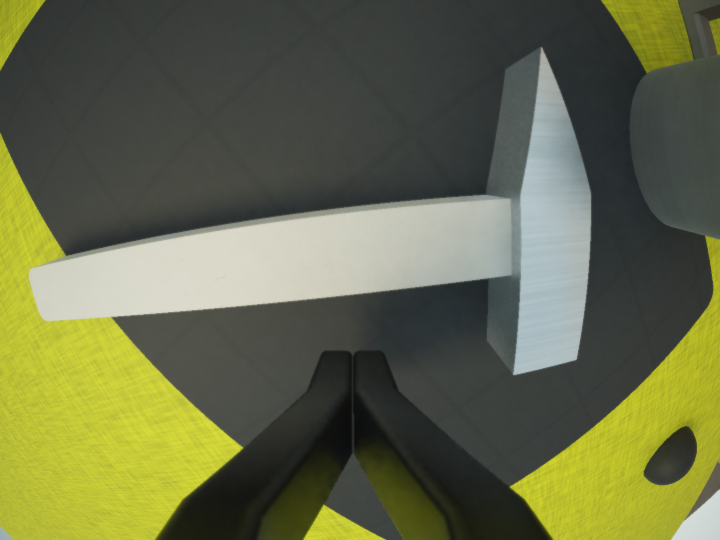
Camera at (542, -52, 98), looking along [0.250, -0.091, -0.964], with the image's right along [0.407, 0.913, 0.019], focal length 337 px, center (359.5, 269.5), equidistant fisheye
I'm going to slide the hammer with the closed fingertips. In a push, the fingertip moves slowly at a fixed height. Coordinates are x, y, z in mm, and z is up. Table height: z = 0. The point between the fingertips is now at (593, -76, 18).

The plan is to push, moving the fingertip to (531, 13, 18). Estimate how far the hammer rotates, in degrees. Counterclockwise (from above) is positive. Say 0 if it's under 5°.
-17

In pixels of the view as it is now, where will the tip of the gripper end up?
(557, 63)

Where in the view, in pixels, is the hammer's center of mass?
(506, 243)

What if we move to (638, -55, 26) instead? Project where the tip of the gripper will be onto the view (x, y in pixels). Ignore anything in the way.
(468, 470)

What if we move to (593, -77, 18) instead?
(348, 387)

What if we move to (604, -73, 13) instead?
(375, 400)
